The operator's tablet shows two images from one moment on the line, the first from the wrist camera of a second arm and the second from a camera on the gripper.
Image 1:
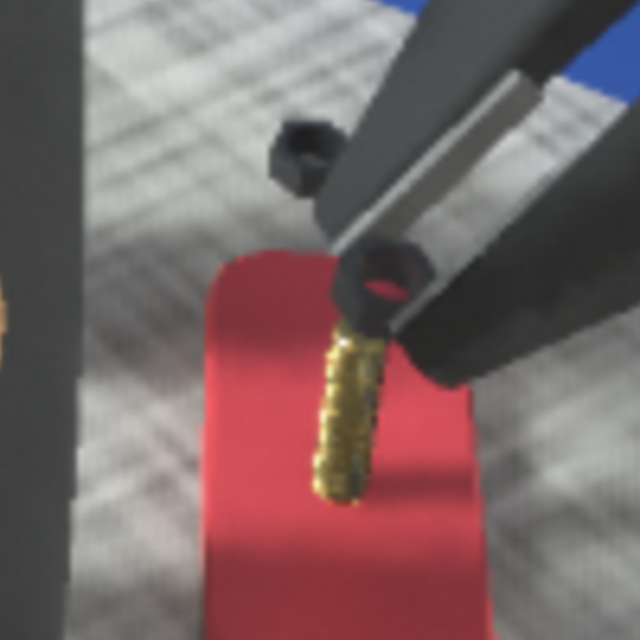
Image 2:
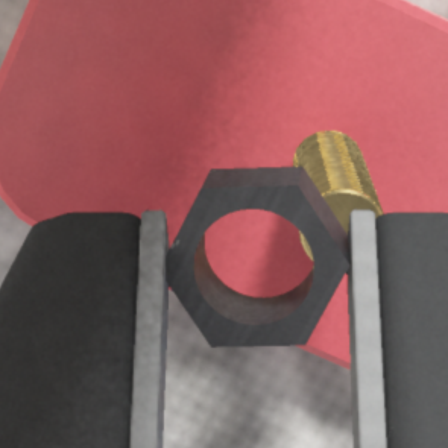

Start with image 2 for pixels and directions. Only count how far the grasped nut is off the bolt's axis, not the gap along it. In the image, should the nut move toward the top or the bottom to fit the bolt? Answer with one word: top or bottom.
bottom

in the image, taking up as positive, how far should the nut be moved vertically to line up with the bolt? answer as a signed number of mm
-1.5 mm

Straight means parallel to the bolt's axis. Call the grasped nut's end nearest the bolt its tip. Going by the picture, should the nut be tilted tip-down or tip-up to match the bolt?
tip-down

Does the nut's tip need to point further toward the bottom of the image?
Yes

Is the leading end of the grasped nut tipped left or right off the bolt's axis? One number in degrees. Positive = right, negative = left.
4.9

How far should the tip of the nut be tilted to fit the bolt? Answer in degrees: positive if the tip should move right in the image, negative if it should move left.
-4.9°

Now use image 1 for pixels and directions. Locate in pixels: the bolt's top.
[361, 330]

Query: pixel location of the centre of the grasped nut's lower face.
[382, 307]

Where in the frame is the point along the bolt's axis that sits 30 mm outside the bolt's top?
[393, 110]

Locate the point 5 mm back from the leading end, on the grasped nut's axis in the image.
[390, 273]

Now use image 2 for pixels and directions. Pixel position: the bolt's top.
[343, 232]

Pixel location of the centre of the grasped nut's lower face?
[261, 243]

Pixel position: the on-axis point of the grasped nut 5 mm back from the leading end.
[253, 267]

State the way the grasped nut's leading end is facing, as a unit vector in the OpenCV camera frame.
[0.09, -0.25, 0.96]

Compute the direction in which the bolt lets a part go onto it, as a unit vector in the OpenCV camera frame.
[0.00, -0.22, 0.98]

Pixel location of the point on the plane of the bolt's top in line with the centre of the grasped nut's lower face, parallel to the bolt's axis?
[260, 210]

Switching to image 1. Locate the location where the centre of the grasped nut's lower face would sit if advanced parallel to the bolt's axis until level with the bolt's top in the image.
[373, 370]

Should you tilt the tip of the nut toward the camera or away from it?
toward

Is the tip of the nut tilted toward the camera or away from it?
away
